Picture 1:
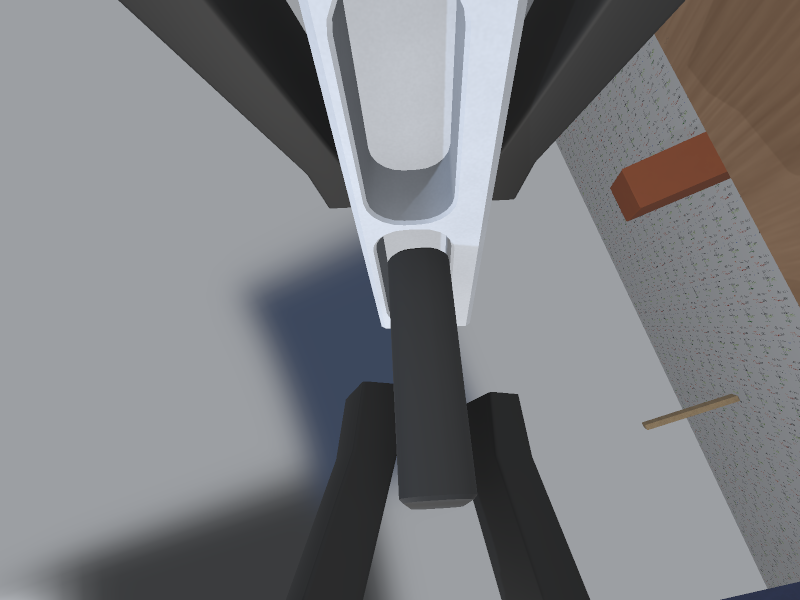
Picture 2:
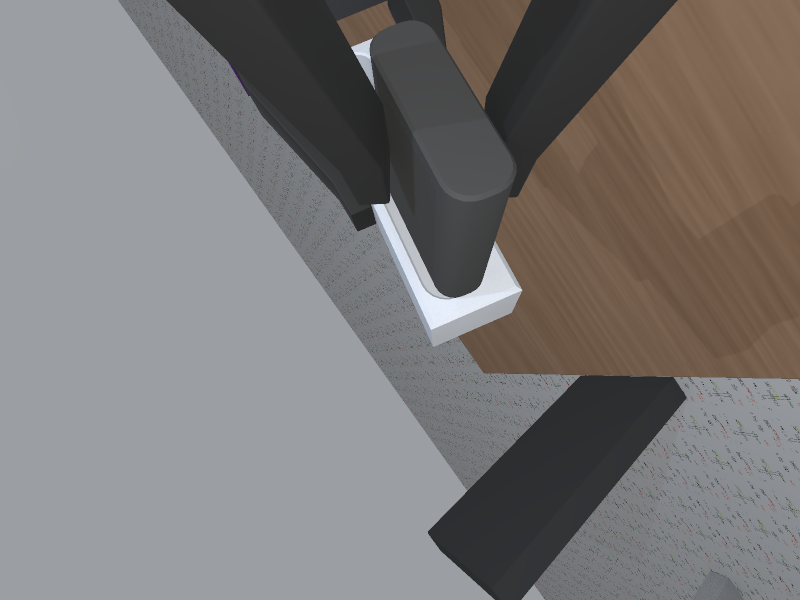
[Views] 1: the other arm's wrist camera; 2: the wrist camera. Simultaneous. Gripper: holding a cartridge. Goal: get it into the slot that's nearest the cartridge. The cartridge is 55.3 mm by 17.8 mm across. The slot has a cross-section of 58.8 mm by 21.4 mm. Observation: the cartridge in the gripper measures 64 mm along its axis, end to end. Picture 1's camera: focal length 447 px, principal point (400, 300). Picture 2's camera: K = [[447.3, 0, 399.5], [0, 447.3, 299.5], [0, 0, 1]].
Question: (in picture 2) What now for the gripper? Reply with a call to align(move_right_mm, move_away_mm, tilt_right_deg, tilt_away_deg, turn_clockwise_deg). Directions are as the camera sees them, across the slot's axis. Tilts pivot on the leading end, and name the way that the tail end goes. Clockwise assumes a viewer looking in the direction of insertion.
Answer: align(-2.3, 3.0, -2, -1, 0)
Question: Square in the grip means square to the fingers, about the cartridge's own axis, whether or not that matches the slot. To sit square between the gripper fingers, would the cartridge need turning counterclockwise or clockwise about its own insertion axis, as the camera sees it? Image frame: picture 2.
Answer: Clockwise
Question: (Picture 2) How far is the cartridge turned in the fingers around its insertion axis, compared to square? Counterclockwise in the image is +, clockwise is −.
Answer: 23°
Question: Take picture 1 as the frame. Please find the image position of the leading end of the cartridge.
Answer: (420, 292)
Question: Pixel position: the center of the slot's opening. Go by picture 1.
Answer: (416, 284)
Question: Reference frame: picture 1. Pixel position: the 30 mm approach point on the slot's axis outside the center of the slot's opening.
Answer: (418, 373)
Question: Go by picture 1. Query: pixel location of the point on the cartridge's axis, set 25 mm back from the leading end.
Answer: (426, 364)
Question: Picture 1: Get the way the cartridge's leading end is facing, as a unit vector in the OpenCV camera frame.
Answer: [-0.05, -0.89, 0.45]
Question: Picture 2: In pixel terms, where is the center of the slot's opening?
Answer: (427, 225)
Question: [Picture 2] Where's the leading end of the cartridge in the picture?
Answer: (434, 230)
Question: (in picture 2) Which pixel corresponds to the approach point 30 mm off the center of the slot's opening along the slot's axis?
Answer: (423, 180)
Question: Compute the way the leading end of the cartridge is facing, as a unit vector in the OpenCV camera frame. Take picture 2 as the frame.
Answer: [0.06, 0.33, 0.94]
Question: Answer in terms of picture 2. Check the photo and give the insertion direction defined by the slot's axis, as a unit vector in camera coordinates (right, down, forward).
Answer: [0.10, 0.31, 0.94]
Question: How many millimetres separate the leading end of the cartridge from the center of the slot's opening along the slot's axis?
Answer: 1.1 mm
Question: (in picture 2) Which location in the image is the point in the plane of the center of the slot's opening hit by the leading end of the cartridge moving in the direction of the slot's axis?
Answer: (434, 232)
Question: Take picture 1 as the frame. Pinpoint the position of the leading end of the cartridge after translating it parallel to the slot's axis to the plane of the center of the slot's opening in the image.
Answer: (419, 289)
